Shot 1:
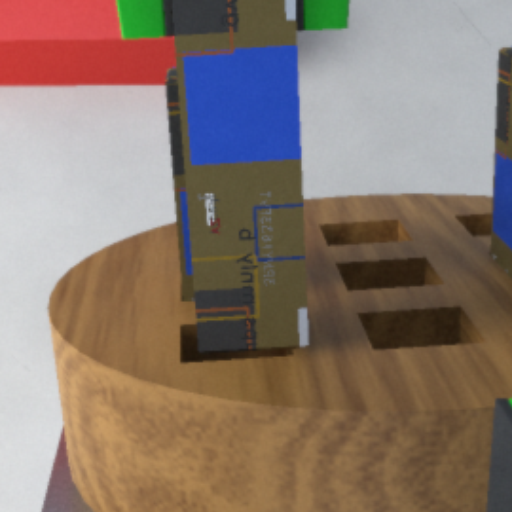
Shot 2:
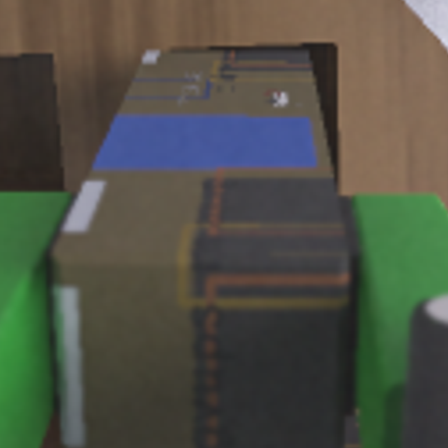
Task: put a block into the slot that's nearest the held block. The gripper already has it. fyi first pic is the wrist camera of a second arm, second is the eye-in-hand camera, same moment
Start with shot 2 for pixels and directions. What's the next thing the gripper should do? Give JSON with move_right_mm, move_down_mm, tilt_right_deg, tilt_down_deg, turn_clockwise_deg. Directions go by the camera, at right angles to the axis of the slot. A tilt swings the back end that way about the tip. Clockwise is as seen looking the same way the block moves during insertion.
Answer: {"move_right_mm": 3.9, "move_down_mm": -0.2, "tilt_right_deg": 0, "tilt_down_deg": -3, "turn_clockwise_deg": -2}

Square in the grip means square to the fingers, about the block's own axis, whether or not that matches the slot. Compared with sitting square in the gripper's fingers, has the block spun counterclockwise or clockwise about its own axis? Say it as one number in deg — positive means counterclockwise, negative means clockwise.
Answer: -0.1

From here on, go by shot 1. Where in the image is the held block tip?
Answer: (253, 335)

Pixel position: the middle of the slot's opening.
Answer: (234, 339)

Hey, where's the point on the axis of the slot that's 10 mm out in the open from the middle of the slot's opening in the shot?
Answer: (231, 293)

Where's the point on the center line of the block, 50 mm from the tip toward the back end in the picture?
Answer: (238, 85)

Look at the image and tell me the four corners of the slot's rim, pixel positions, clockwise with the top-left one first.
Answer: (180, 324), (284, 317), (294, 355), (179, 363)

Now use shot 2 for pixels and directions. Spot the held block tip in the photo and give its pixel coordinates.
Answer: (228, 129)

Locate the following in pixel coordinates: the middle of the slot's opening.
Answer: (256, 127)

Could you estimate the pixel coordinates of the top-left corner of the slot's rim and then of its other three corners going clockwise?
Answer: (169, 48), (336, 42), (340, 203), (178, 209)

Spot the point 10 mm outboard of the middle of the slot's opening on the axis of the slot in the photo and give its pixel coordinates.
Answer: (255, 142)

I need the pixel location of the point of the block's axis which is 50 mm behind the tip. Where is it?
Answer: (215, 254)

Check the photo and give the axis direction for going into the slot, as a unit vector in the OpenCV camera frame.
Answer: [0.00, -0.27, 0.96]

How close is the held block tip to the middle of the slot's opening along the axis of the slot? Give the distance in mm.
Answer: 1 mm

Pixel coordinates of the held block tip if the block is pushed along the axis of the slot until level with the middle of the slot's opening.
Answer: (228, 128)

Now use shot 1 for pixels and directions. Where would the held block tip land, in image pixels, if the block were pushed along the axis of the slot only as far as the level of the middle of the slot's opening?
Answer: (253, 338)

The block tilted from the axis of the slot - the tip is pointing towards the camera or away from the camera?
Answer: towards

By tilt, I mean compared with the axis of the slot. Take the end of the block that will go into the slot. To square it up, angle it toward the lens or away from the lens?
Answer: Away from the lens

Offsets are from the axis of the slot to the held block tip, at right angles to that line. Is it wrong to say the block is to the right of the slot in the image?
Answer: No

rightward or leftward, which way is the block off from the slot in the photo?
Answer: rightward
